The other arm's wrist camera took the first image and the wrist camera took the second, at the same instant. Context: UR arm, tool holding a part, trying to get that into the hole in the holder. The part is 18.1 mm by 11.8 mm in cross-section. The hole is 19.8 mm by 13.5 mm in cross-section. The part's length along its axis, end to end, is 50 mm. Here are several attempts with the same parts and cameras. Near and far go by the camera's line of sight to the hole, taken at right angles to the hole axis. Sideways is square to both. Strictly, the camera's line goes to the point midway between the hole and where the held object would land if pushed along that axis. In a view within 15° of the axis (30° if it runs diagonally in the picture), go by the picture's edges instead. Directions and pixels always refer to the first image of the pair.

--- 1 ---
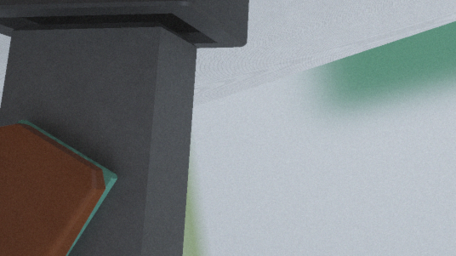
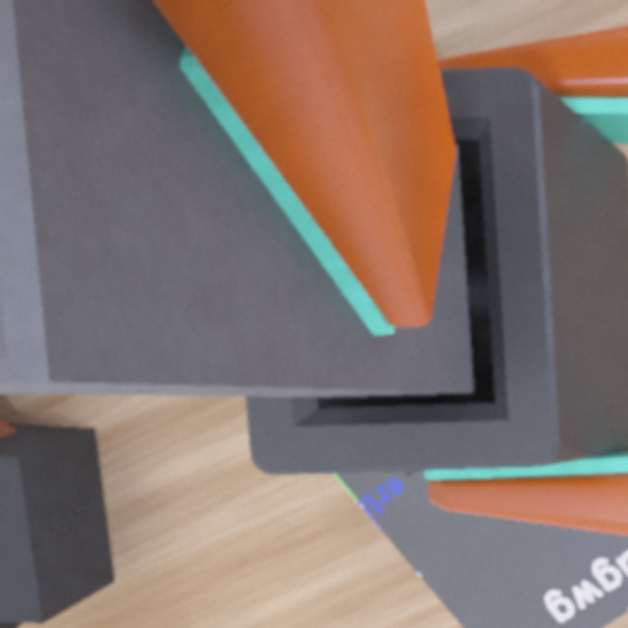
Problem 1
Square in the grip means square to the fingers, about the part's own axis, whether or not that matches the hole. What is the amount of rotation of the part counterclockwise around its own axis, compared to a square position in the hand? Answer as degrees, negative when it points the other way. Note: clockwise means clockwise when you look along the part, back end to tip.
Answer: 0

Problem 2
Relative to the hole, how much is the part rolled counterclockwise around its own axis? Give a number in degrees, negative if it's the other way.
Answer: 0

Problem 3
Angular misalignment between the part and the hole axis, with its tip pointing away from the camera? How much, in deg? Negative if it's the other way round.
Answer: 0

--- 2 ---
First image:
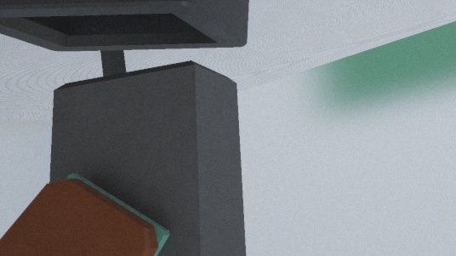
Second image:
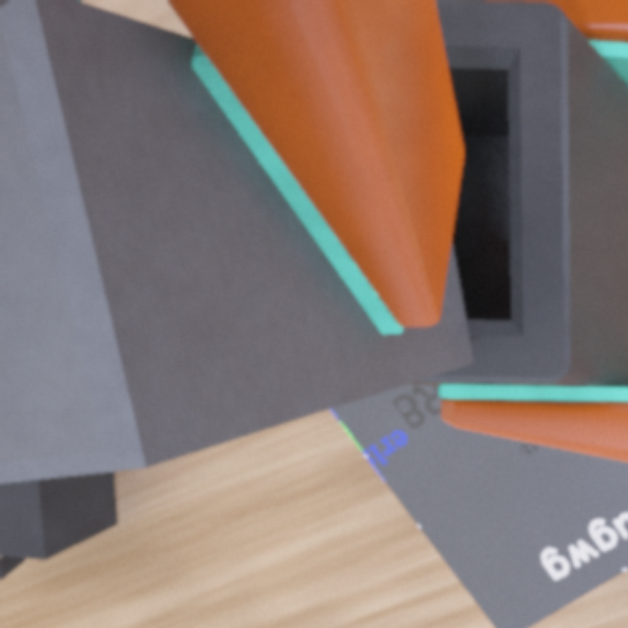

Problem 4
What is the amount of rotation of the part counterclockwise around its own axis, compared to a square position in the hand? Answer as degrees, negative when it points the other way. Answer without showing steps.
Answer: 4

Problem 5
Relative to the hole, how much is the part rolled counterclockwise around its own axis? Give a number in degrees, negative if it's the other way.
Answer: 7

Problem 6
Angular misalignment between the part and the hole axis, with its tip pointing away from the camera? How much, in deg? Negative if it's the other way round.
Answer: 6

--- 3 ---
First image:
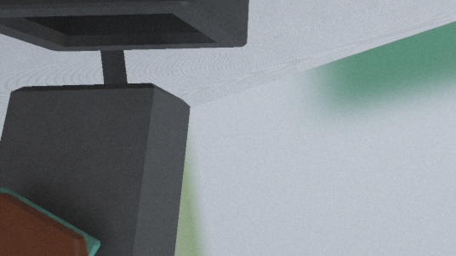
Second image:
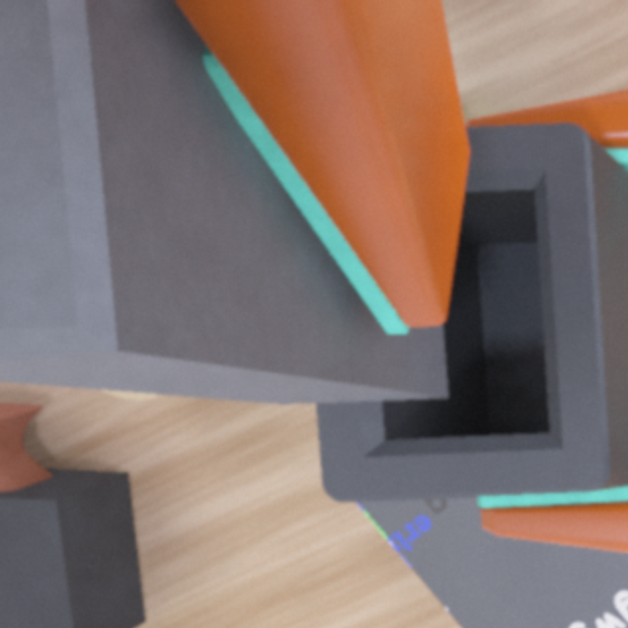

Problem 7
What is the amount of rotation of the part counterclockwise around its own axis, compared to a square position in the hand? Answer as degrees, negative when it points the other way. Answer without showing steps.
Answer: 1

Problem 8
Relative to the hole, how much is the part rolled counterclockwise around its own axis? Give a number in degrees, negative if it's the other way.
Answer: 0

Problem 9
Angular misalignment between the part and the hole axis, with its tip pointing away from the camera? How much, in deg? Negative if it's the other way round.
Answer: 5

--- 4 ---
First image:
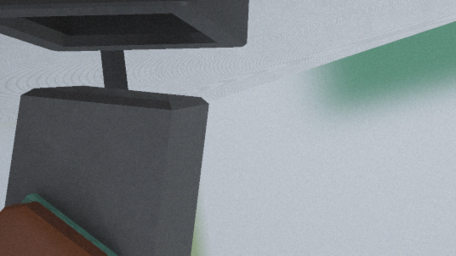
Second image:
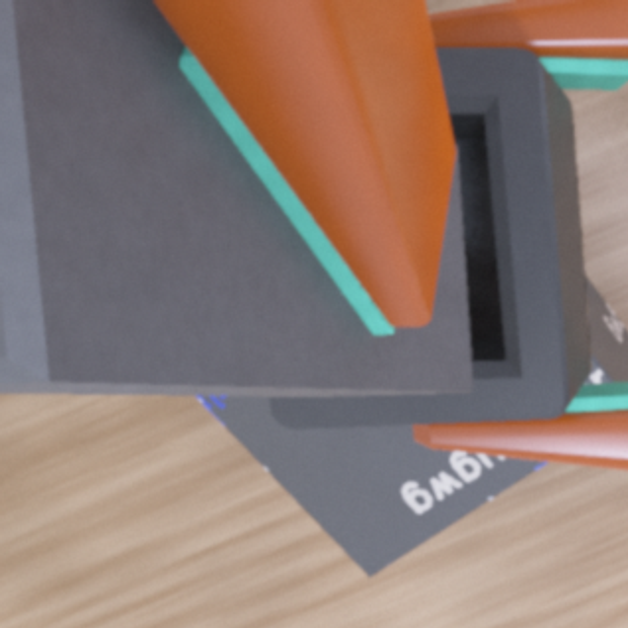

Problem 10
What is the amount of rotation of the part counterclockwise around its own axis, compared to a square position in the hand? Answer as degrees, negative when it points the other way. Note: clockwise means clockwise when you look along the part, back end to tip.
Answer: 0

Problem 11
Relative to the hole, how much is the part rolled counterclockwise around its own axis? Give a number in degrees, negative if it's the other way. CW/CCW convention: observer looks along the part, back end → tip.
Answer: 0

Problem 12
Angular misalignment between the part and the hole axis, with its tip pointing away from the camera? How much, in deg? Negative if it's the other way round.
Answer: -12
